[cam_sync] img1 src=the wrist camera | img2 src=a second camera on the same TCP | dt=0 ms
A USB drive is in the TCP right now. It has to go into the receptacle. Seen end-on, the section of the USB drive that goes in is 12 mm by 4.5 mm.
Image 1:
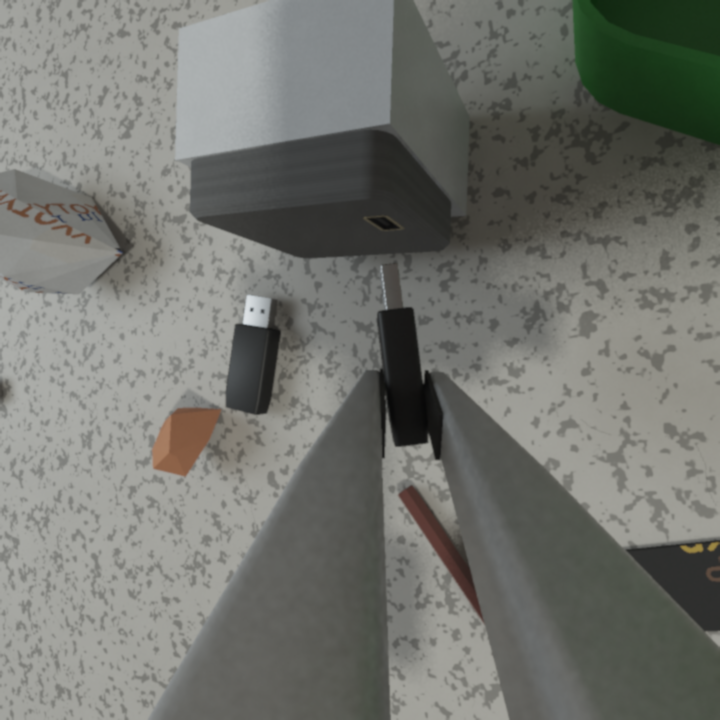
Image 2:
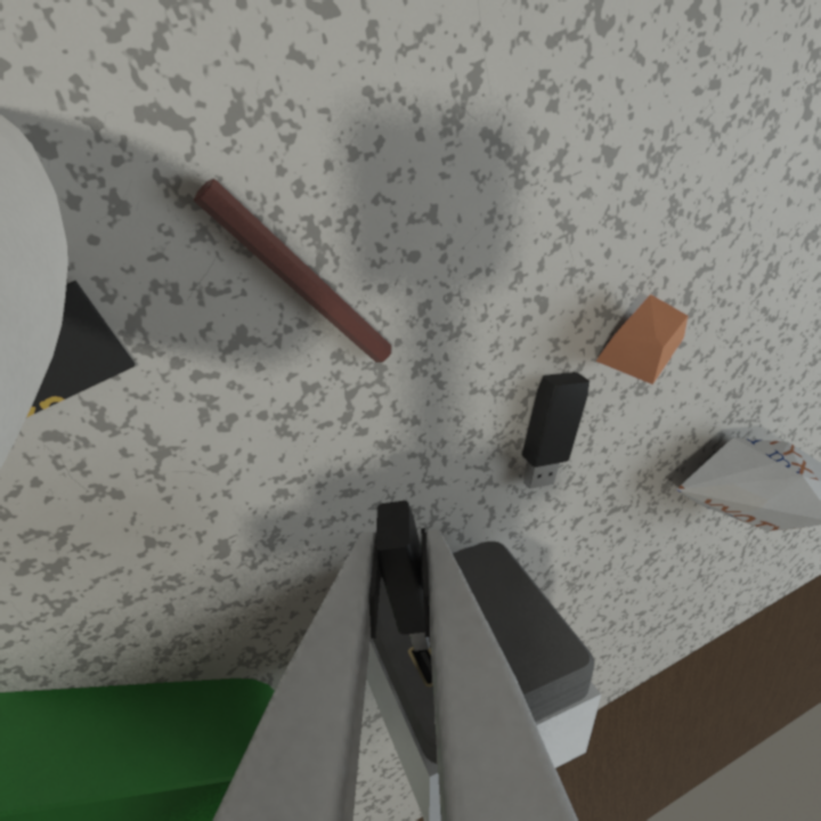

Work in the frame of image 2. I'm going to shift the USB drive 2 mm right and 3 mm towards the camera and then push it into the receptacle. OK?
Not yet. Swing the USB drive's back end 9 degrees right and 3 degrees away from the camera, pivoting on its leading end. Turn it 23 degrees counterclockwise, as seen from its back end. Then make that move, and guide it straight in.
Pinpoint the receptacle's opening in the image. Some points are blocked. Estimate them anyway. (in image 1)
(384, 223)
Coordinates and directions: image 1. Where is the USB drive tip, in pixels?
(388, 268)
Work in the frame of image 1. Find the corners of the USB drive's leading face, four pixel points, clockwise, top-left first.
(380, 264), (397, 262), (395, 272), (379, 274)
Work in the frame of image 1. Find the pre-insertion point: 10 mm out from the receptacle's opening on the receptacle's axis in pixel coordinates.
(383, 261)
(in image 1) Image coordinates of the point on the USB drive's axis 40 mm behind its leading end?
(406, 417)
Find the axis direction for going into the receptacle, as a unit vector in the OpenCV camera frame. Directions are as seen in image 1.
[0.03, -1.00, -0.01]
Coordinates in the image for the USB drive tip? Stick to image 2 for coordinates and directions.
(421, 631)
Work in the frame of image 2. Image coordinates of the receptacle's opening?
(426, 664)
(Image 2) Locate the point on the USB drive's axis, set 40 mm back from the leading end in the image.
(397, 540)
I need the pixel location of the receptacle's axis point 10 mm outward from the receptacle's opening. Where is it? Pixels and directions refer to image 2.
(426, 643)
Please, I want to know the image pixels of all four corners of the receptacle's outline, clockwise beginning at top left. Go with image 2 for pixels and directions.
(410, 650), (425, 644), (443, 678), (427, 685)
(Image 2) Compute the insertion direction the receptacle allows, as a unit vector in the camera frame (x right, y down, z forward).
[0.01, 0.85, 0.53]
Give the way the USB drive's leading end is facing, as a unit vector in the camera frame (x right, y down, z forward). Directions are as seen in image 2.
[0.17, 0.81, 0.57]
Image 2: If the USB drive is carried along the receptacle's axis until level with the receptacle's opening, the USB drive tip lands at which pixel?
(421, 655)
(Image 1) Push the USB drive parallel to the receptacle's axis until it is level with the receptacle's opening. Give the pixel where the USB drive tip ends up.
(389, 226)
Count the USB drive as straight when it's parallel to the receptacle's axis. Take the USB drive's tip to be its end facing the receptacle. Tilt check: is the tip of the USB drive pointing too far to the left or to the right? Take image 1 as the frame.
left
